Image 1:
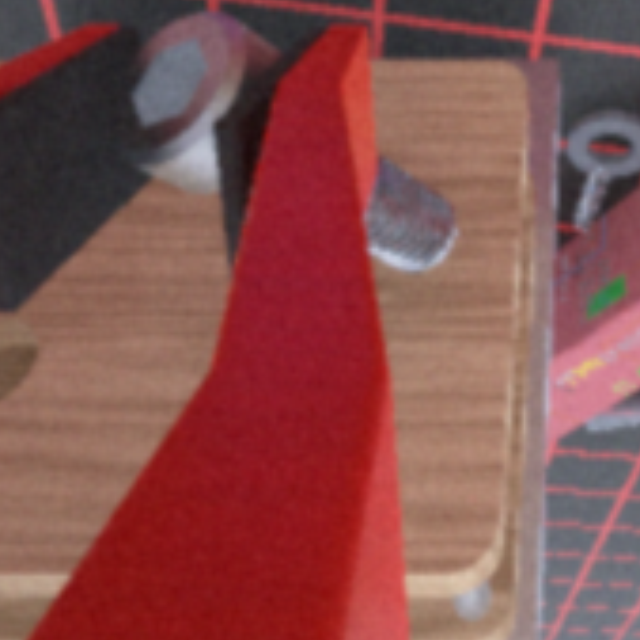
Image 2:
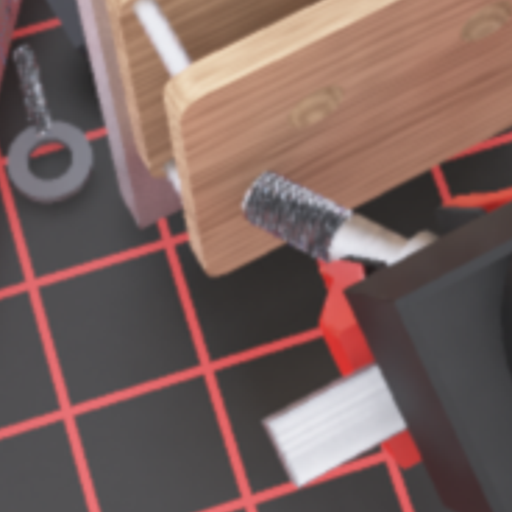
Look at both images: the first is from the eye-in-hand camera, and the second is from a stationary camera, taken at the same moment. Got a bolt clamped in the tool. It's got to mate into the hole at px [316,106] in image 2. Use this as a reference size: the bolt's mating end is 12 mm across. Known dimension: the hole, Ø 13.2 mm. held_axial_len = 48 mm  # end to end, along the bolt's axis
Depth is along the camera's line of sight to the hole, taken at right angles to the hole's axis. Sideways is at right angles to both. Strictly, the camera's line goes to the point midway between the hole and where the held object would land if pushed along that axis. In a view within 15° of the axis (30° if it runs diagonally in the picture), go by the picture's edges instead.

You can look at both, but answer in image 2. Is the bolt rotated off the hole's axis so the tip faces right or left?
left

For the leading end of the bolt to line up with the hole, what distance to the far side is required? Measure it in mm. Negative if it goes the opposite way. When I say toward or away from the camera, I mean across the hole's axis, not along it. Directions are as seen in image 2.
-14

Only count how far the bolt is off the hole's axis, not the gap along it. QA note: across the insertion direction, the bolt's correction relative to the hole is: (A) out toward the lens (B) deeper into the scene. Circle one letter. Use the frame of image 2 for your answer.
A

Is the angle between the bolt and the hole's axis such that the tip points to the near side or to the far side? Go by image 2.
far side
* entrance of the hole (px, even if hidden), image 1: x=290, y=362
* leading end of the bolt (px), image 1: x=424, y=233
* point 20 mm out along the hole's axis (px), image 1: x=254, y=280
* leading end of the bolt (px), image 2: x=258, y=195
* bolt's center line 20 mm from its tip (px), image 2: x=336, y=235
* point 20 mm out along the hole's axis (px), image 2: x=363, y=184
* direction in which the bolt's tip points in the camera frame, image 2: [-0.82, -0.36, 0.44]
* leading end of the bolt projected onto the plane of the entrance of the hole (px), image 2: x=250, y=180
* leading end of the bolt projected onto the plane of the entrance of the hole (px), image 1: x=427, y=249

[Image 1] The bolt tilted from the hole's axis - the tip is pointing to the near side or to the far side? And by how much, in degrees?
0 deg
